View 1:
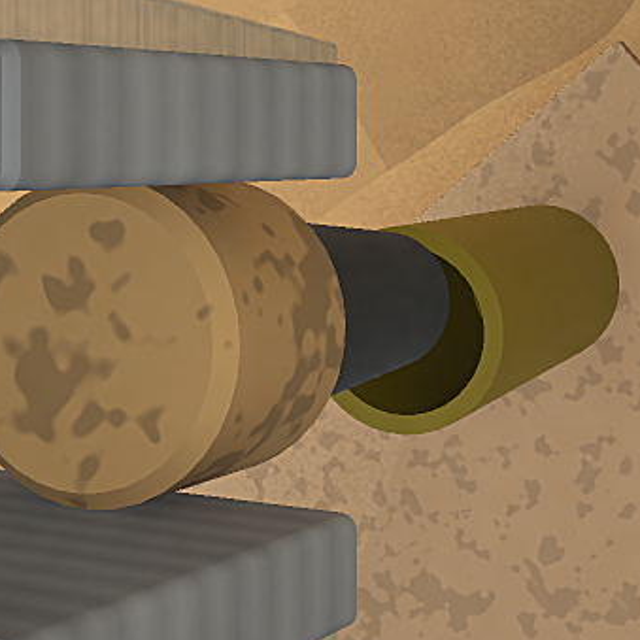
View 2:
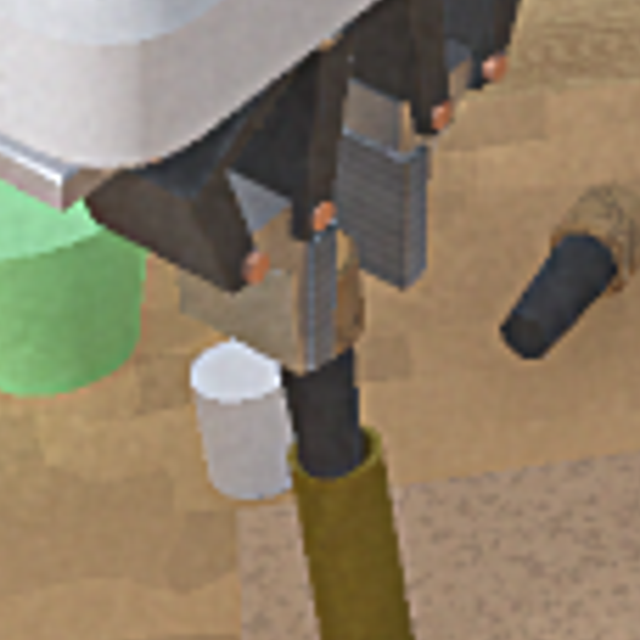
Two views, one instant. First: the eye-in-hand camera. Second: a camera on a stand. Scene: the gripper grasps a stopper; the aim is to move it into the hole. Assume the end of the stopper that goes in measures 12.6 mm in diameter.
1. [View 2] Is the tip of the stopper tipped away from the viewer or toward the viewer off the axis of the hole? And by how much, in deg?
away, 4°
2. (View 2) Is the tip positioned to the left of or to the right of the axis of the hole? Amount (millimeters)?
left, 0.8 mm
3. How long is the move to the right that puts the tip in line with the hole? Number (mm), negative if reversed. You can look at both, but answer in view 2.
0.8
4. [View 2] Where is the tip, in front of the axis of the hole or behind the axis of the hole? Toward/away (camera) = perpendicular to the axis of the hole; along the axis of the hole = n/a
in front
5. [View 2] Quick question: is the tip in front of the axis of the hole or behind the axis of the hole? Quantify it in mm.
in front, 2.5 mm
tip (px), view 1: (385, 299)
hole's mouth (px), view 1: (402, 330)
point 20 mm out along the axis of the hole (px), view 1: (303, 364)
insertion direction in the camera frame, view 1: [0.31, 0.00, 0.95]
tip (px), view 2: (331, 458)
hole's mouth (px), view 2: (334, 450)
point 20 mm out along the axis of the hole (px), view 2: (317, 350)
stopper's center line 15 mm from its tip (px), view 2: (320, 386)
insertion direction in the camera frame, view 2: [0.13, 0.88, 0.46]
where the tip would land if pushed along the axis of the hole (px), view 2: (331, 460)
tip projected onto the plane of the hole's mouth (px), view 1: (387, 298)
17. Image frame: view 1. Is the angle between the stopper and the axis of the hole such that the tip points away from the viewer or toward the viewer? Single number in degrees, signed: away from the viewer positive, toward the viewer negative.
-2
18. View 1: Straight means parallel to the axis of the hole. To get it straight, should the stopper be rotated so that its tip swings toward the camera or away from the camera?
Away from the camera
